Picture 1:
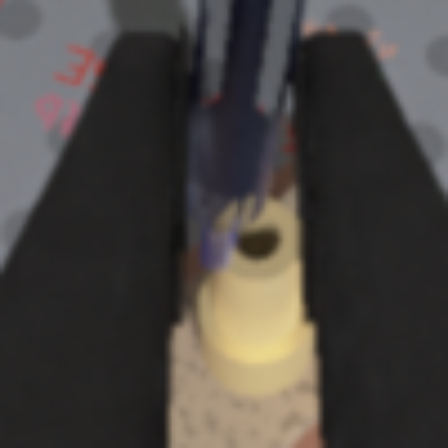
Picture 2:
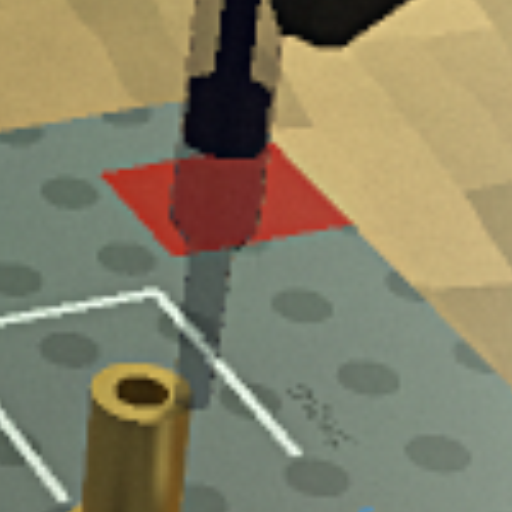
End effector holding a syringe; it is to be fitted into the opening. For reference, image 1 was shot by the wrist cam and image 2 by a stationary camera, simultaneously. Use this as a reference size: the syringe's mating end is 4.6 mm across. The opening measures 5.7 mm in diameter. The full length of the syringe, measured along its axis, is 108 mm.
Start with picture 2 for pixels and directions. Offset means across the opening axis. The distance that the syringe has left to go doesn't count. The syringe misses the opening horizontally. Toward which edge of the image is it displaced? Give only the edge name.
right
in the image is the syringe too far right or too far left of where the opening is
too far right
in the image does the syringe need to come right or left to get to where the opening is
left
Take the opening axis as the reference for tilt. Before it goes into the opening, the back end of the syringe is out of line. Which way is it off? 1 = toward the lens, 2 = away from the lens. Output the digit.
2
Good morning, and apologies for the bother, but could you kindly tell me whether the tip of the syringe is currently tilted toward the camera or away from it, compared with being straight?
Toward
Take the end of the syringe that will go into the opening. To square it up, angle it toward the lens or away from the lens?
Away from the lens
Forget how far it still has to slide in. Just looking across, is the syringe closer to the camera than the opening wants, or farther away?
closer
